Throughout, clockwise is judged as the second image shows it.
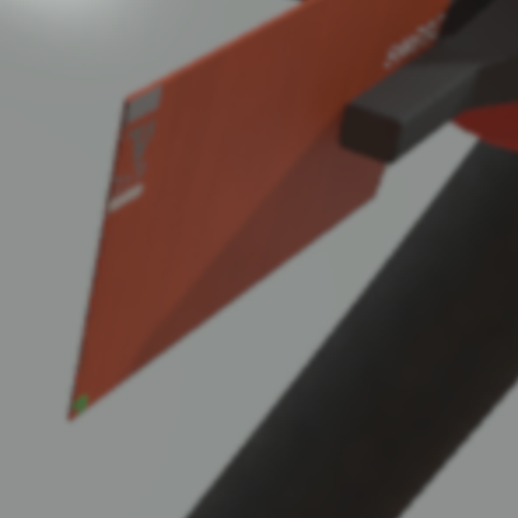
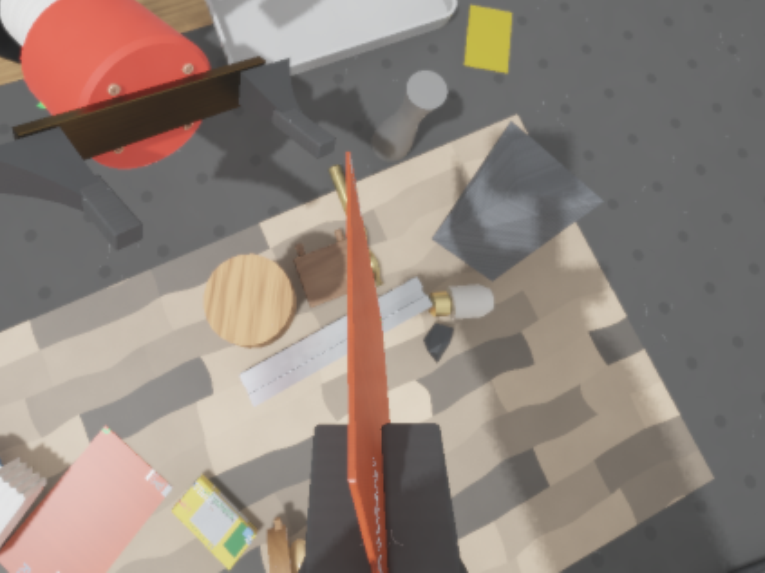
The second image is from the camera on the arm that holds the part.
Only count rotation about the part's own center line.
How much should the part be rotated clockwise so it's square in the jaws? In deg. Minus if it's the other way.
7
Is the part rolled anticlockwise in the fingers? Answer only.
yes
